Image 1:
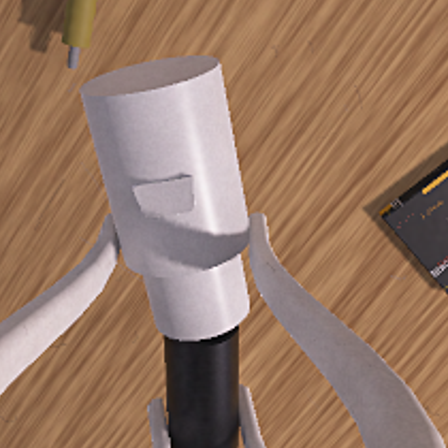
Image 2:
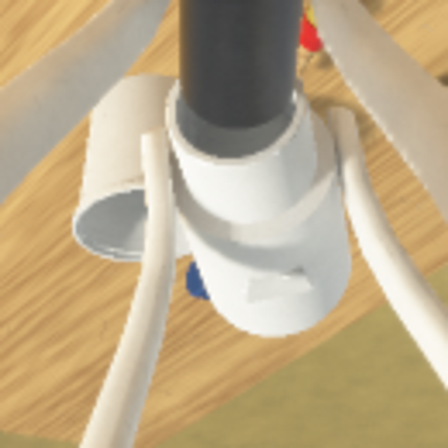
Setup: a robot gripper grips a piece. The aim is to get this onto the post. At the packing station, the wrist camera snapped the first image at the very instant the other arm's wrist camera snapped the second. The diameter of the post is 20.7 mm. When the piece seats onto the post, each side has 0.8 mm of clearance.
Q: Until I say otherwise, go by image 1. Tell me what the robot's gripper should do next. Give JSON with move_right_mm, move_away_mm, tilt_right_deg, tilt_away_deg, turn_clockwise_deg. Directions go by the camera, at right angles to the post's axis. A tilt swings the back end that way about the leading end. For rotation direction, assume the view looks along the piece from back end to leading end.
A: {"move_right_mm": -0.4, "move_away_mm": 1.8, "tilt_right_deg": 10, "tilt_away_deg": -1, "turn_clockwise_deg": 0}

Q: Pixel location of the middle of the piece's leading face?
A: (202, 313)

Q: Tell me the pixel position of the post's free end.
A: (201, 324)

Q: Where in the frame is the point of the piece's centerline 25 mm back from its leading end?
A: (183, 229)

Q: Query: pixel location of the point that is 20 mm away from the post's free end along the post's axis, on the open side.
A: (199, 259)

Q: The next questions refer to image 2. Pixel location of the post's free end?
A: (237, 80)

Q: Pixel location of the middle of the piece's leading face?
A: (235, 104)

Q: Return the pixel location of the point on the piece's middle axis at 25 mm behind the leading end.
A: (253, 173)

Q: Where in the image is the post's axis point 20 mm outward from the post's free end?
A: (234, 142)

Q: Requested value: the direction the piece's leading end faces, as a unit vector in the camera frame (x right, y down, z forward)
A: [-0.10, -0.66, -0.75]

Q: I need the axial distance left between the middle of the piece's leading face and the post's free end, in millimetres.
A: 4.8

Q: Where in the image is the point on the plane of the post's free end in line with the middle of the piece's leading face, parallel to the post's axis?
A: (236, 89)

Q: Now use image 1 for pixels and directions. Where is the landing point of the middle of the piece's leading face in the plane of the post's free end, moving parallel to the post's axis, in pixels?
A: (202, 328)
